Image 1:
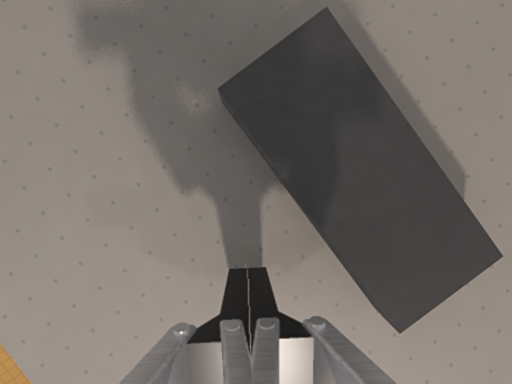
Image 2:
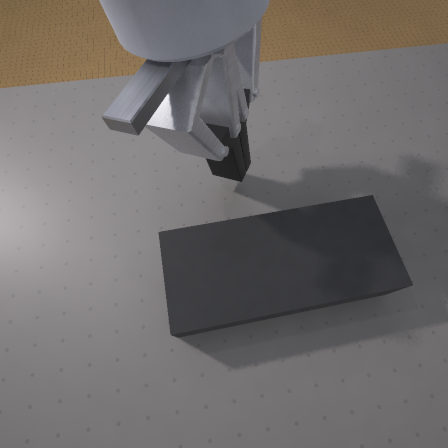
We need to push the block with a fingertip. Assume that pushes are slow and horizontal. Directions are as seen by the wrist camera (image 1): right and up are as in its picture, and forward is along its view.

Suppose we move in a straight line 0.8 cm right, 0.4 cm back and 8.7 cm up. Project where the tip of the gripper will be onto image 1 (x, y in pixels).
(267, 79)

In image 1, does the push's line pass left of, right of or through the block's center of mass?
Left of it

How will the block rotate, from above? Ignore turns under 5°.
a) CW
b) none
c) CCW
a
